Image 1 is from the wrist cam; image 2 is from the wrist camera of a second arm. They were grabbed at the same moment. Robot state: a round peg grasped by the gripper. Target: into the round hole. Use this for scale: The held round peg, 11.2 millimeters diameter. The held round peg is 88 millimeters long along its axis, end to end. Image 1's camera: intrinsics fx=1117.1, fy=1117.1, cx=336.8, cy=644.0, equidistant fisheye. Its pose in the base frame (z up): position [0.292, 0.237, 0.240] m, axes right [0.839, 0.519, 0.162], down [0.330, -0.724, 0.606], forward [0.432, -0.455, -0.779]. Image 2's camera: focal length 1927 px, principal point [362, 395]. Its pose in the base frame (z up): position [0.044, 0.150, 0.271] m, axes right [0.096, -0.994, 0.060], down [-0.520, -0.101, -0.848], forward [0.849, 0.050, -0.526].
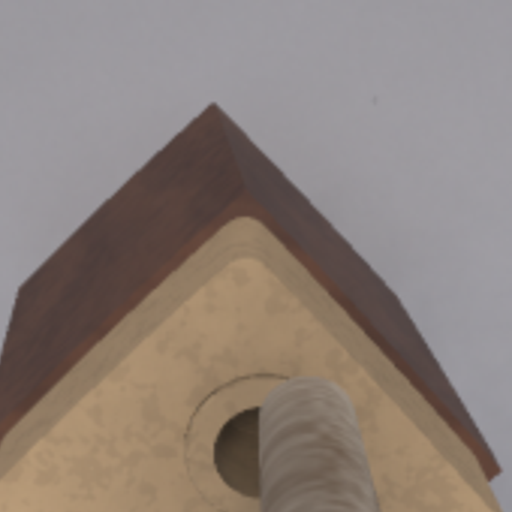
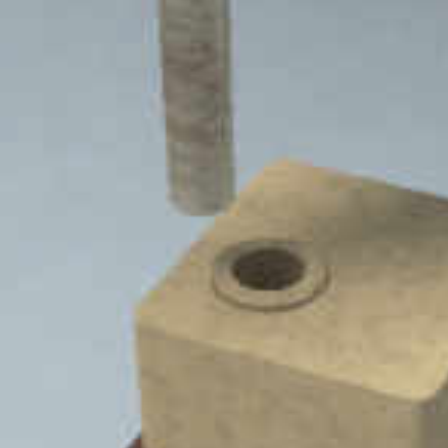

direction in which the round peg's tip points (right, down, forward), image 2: [-0.01, 0.78, 0.62]
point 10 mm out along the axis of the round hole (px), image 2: [267, 220]
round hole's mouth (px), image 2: [268, 269]
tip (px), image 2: [202, 202]
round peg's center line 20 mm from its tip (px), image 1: [317, 489]
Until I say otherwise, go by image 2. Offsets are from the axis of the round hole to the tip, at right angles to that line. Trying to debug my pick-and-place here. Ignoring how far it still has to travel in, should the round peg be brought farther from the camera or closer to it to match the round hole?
Closer
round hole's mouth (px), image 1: [263, 453]
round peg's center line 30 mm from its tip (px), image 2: [195, 43]
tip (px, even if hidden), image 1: [306, 418]
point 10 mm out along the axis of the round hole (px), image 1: [265, 484]
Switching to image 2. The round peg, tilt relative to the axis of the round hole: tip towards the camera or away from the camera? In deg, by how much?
0°
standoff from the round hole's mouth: 13 mm
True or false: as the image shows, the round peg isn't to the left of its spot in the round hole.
False
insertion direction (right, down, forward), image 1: [-0.08, -0.53, 0.84]
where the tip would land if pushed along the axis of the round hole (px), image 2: [205, 268]
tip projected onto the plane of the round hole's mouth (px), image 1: [300, 380]
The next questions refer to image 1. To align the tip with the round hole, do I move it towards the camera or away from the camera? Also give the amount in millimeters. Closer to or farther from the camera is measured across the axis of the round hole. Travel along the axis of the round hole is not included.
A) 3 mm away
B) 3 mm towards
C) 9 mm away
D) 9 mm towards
C
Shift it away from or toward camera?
Away
